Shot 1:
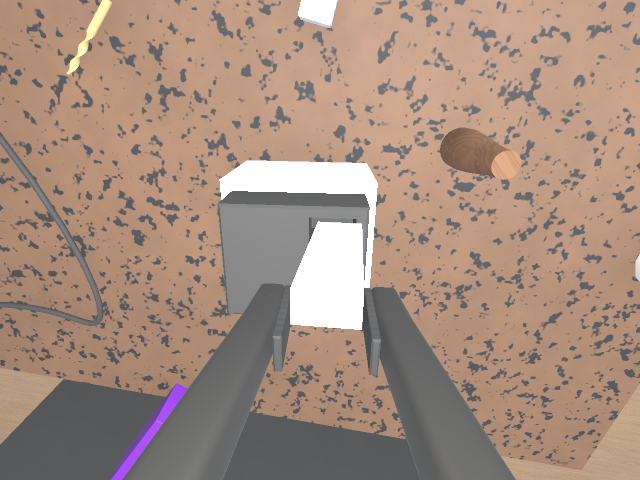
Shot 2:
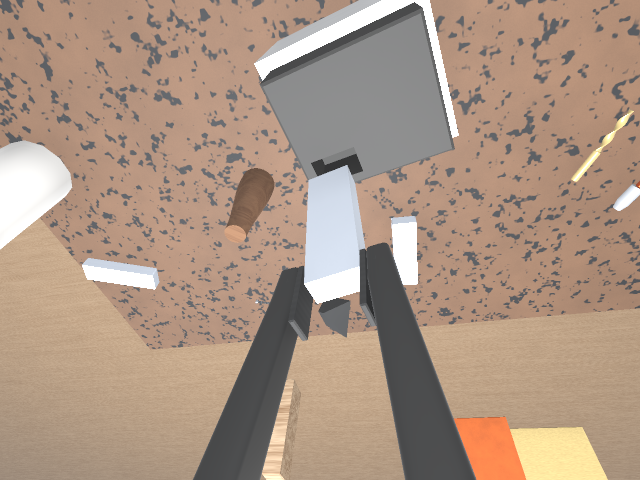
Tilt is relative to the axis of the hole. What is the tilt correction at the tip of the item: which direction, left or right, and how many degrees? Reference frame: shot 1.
Left, 3.9°
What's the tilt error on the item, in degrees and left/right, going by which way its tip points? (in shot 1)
3.9° right
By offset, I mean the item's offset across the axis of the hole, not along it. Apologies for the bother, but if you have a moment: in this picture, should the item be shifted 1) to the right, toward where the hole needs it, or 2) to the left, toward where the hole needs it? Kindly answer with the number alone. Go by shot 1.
2
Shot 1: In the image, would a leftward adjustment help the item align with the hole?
Yes
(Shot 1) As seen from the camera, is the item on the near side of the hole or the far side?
near
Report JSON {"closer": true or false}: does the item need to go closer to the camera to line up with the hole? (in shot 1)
{"closer": false}
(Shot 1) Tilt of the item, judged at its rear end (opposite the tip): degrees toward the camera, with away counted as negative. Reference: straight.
3.2°
